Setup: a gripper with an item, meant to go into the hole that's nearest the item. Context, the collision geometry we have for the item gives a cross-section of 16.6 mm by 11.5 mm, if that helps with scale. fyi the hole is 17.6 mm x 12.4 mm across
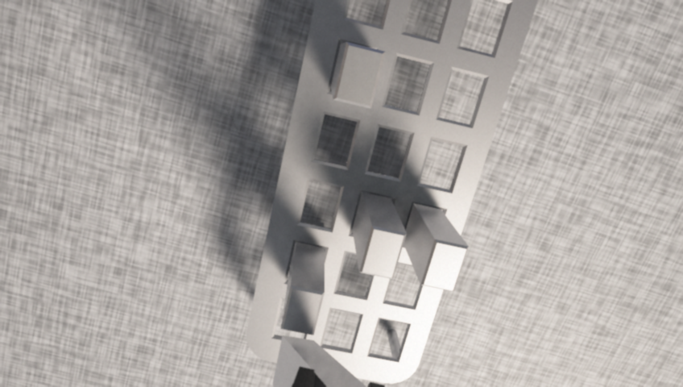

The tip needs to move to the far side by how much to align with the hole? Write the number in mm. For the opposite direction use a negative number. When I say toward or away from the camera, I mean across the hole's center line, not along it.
4.0
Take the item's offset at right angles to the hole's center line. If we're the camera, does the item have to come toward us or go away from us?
away from us
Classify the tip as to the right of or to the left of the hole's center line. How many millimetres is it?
1.7 mm right
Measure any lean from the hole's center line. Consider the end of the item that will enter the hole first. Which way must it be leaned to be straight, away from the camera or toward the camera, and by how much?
Toward the camera, 23°
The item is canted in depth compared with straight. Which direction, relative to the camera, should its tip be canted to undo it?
Toward the camera
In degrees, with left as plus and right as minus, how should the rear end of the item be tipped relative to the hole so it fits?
+12°
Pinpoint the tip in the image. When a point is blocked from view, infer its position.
(293,361)
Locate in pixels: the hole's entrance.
(292,321)
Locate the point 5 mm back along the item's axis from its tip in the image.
(295,364)
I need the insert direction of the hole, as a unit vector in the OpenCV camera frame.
[-0.02, -0.29, 0.96]
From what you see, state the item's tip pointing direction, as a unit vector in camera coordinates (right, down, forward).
[-0.27, 0.09, 0.96]
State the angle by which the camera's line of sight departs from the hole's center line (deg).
31
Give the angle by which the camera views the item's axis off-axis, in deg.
17
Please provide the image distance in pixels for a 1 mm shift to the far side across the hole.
2.1
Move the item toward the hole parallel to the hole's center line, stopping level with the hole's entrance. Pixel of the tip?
(297,313)
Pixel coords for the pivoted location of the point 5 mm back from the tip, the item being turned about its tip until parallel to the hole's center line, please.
(292,370)
